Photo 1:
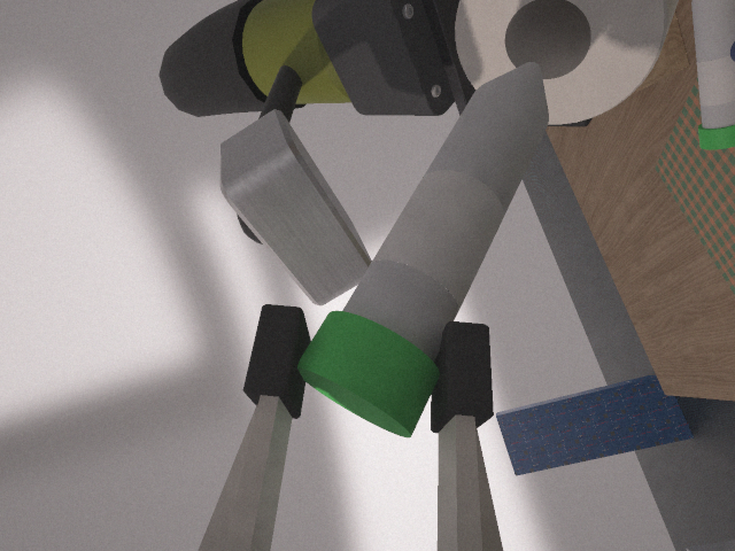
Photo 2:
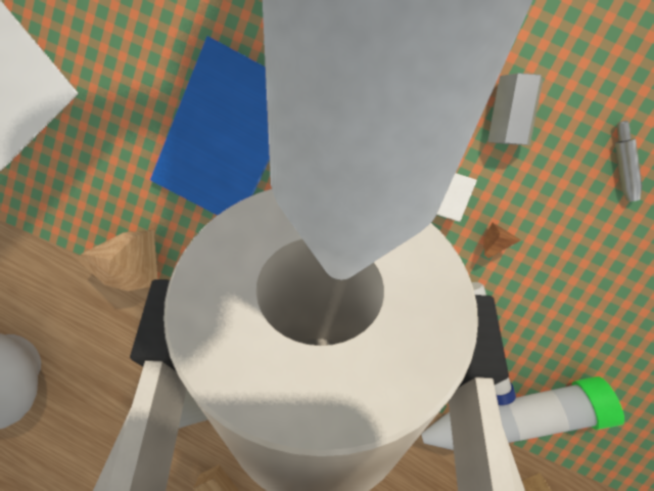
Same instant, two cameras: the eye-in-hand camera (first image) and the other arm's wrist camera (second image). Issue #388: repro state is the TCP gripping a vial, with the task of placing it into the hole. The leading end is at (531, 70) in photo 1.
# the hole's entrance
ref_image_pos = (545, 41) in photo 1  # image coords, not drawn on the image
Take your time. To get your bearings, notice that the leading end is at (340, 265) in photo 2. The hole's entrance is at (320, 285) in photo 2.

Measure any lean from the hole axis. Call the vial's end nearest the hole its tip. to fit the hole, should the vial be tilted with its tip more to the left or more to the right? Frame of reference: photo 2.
right
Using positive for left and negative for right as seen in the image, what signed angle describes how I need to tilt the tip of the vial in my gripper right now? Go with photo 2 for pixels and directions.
-3°
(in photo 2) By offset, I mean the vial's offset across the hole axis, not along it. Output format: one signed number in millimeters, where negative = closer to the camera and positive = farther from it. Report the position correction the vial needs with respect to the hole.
2
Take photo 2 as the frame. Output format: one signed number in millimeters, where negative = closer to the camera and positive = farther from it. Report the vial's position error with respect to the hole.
-2
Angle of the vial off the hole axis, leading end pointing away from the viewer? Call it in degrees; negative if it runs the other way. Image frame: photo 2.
+1
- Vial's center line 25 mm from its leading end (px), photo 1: (503, 121)
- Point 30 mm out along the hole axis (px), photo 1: (515, 95)
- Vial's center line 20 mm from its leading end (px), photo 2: (354, 187)
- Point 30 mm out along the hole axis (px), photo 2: (323, 175)
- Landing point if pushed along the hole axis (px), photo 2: (337, 294)
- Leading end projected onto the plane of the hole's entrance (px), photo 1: (541, 53)
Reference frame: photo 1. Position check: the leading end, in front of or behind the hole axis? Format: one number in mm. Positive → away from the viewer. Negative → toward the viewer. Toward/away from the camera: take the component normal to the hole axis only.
+4
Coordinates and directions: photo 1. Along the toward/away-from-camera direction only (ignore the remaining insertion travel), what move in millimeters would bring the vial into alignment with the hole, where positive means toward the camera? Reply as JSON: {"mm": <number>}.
{"mm": 4}
